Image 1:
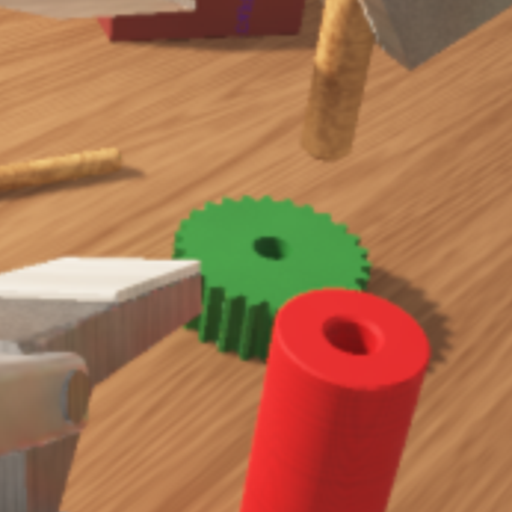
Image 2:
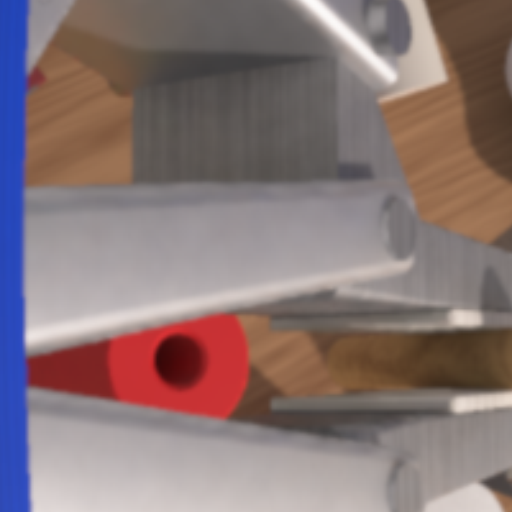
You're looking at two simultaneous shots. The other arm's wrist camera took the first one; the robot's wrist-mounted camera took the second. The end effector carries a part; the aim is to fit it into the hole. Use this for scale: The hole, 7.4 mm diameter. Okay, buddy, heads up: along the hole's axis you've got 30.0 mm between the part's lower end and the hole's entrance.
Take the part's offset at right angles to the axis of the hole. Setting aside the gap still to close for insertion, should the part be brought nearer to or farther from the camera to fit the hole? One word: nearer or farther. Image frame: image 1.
farther
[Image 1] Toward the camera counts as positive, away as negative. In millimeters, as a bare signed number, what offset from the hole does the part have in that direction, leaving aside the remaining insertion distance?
5.2
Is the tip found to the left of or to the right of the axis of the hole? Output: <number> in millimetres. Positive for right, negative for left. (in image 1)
-8.4
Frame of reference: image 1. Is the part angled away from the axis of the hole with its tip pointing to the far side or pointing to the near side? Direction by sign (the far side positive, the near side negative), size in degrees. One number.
0
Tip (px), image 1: (324, 151)
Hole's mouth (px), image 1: (352, 334)
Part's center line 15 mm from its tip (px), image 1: (346, 38)
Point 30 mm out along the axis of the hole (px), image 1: (397, 146)
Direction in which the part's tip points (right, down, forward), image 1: [-0.08, 0.85, 0.52]
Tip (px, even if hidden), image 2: (346, 363)
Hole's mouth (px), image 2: (179, 359)
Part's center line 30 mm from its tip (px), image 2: (490, 359)
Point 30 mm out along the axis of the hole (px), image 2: (272, 355)
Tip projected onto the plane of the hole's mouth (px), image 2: (244, 365)
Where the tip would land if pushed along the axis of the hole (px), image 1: (286, 342)
